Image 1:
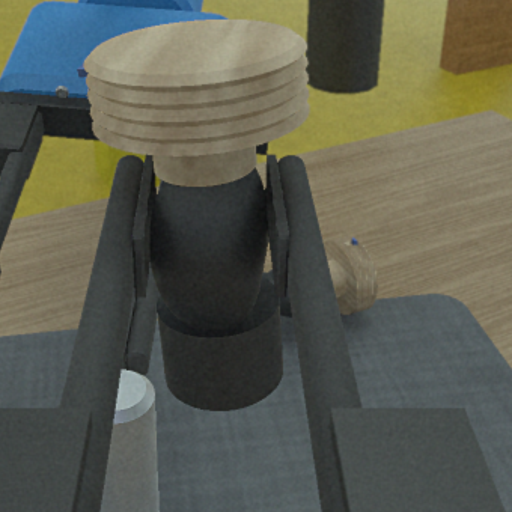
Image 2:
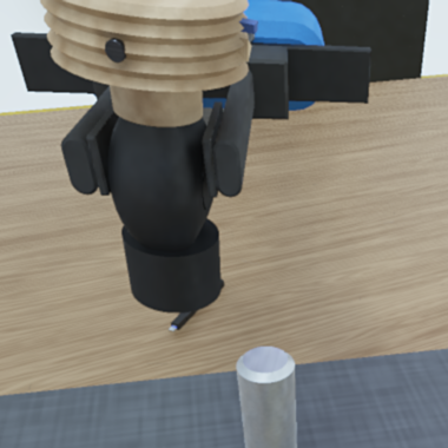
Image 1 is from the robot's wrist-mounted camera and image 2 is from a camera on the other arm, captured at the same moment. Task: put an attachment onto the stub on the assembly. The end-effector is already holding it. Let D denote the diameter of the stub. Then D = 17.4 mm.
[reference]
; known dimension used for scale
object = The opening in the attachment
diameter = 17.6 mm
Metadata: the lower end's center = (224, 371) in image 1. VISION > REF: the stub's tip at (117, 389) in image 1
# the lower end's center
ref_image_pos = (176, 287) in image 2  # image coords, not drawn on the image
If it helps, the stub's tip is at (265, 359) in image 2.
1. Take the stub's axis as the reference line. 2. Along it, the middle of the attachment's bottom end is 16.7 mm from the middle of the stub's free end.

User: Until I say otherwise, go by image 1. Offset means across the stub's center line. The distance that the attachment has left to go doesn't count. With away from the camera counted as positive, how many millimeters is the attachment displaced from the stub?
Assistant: -14 mm
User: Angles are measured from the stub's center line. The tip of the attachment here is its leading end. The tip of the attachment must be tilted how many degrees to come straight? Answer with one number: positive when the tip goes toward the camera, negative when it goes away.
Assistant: -4°
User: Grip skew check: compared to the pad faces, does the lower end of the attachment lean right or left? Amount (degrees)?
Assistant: right, 5 deg
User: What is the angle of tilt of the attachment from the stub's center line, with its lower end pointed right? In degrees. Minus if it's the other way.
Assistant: +4
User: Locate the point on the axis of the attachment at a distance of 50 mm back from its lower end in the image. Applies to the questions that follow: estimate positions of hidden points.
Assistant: (204, 154)
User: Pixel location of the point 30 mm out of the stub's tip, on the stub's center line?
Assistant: (111, 284)
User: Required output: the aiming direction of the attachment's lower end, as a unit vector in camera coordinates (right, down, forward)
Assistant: [0.08, 0.94, 0.34]
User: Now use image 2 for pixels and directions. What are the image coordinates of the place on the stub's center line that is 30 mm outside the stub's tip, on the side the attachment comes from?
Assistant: (258, 267)
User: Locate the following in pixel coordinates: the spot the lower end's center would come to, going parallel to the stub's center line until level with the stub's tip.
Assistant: (185, 336)
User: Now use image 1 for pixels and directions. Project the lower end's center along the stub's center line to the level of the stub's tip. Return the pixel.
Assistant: (223, 430)
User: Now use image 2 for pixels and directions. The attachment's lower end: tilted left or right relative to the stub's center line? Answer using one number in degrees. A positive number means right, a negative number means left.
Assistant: -4
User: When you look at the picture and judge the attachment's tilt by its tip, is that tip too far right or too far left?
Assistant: The tip is too far left.
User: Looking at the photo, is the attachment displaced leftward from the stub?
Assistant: Yes
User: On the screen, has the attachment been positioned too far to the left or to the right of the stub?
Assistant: It has been positioned too far to the left.
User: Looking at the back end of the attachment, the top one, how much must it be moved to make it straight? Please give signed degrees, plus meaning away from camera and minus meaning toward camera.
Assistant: +5°
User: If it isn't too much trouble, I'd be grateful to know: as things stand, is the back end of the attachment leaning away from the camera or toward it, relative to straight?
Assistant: Toward
